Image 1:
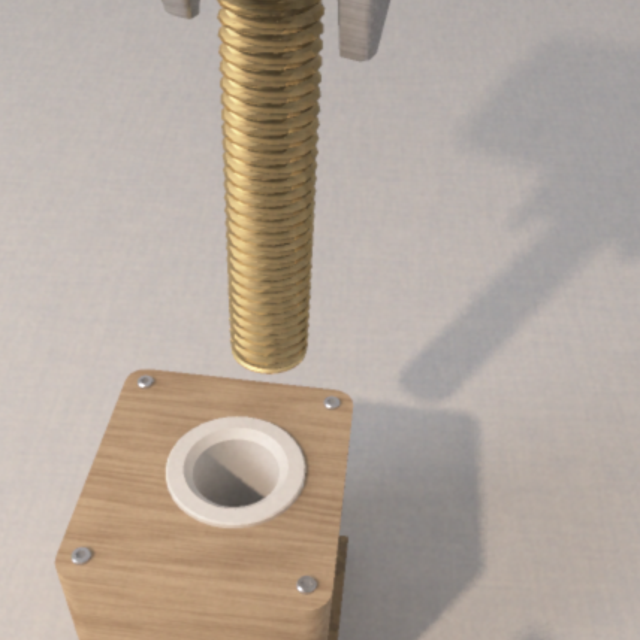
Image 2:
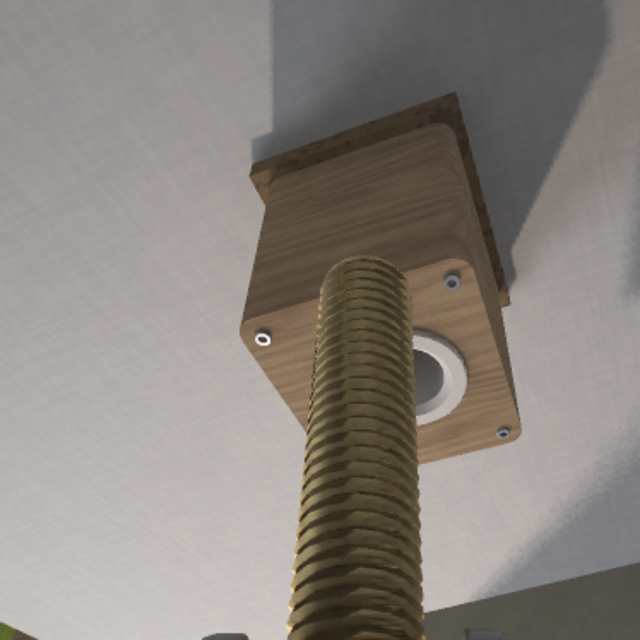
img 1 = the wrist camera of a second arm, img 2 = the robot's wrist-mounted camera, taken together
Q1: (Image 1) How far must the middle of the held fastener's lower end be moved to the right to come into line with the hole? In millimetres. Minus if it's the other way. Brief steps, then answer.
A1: Tip at (269, 349), hole at (236, 466)
Gap along the axis ≈ 7.3 mm
Pushed straight in, it lands at (269, 369)
Its miss has a component of 34.4 px to the right
Scale that way ≈ 4.06 px/mm
Offset = 34.4 / 4.06 = 8.5 mm
=> -8.5

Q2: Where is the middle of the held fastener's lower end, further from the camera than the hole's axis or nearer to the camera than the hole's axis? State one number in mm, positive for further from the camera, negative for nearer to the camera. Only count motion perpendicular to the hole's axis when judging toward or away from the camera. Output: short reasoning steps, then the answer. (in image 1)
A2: Image 1: tip at (269, 349), hole at (236, 466)
Image 2: tip at (366, 294), hole at (406, 384)
Let g be the gap along the axis, d the offset away from image 1's camera, and s the offset to the right in image 1
s ≈ 8.5 mm
In image 1 it looks 29.4 mm out along the axis: 0.63 g + 0.77 d - 0.03 s = 29.4
In image 2 it looks -19.2 mm out along the axis: 0.67 g - 0.65 d - 0.36 s = -19.2
Solving: g = 7.4 mm, d = 32.5 mm
=> 32.5
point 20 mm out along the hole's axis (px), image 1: (233, 407)
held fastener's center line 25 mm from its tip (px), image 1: (269, 270)
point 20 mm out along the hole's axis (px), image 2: (407, 439)
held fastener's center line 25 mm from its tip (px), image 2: (364, 371)
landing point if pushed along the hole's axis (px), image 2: (367, 274)
